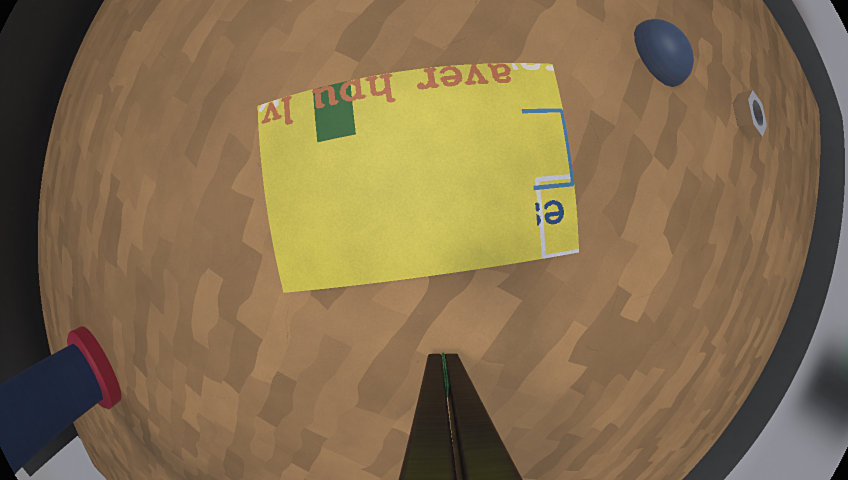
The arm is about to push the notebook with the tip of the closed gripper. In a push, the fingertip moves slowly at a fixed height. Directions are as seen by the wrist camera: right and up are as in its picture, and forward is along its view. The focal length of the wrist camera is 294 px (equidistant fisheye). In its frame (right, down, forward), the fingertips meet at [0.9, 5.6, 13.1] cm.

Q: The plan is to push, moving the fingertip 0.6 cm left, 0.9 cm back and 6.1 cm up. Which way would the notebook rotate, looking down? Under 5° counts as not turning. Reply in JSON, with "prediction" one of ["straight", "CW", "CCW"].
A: {"prediction": "straight"}

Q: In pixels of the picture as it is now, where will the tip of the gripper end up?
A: [429, 227]

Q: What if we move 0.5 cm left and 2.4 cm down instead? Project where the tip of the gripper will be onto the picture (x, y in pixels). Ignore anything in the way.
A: [431, 400]

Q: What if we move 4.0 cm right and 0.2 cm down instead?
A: [522, 357]
